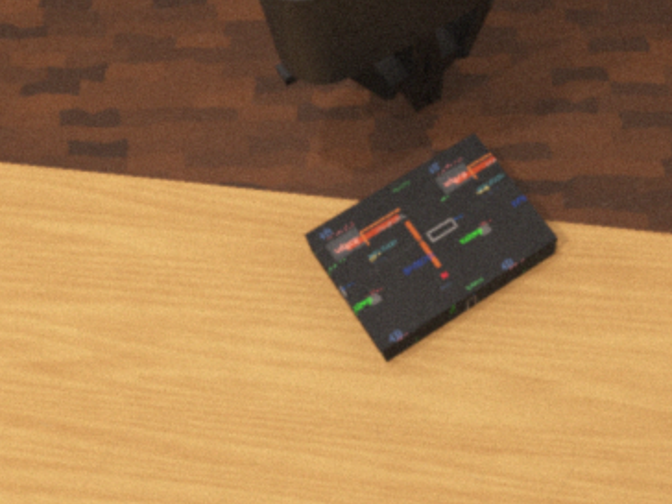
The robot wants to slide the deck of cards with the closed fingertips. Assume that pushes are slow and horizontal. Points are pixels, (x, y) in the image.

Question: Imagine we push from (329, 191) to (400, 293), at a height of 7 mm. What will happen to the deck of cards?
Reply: It slides, and turns counterclockwise by about 35° (seen from above).

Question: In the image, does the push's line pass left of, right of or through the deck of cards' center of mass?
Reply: Left of it

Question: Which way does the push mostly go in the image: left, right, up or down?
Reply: down
